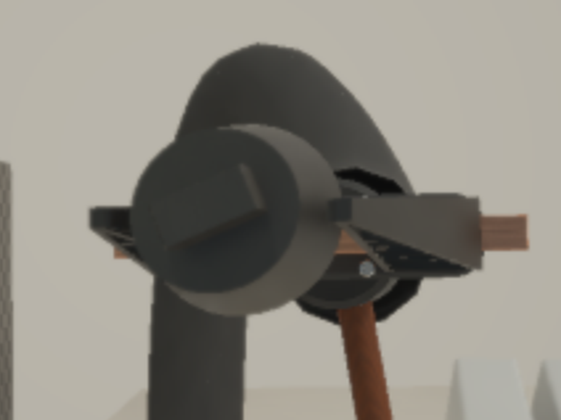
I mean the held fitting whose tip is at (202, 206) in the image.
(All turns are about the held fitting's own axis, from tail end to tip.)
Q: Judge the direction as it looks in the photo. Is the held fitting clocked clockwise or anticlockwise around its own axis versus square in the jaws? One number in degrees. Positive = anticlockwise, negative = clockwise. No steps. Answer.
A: +21
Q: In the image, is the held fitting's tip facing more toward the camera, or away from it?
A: toward
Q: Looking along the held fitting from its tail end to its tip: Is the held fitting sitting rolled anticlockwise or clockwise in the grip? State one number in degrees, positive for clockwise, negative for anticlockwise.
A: +21
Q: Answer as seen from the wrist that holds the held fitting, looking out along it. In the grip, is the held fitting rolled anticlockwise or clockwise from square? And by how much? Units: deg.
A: 21 degrees clockwise
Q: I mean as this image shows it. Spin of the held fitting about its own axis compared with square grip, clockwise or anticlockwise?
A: anticlockwise
